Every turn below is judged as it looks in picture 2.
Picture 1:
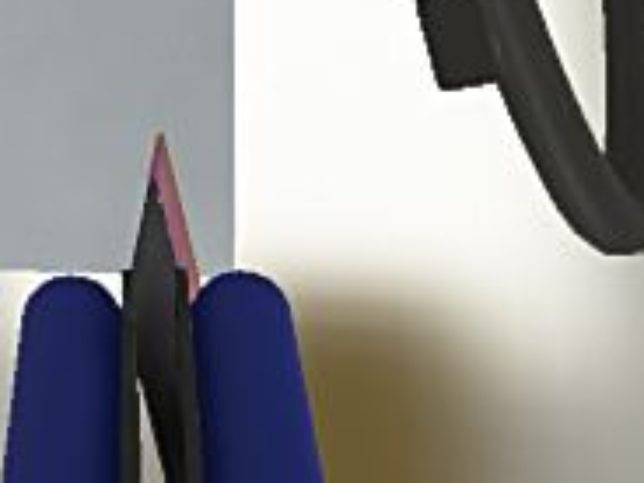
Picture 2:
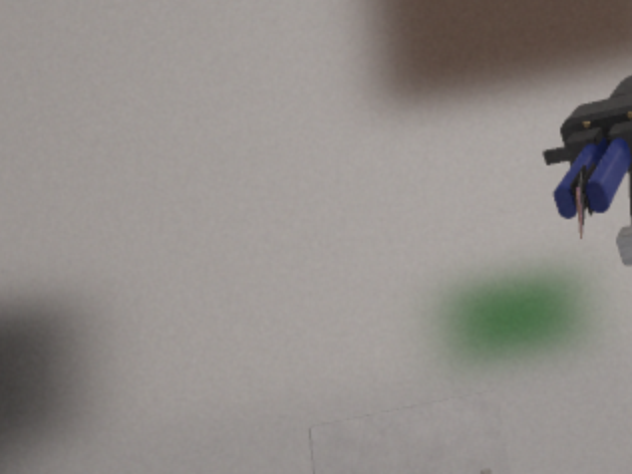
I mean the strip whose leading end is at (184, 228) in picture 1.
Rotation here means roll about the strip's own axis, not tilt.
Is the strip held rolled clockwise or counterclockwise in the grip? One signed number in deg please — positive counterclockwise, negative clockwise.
-12
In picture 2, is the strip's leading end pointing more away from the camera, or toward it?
toward
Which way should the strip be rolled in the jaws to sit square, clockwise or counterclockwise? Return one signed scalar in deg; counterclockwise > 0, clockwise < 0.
+12
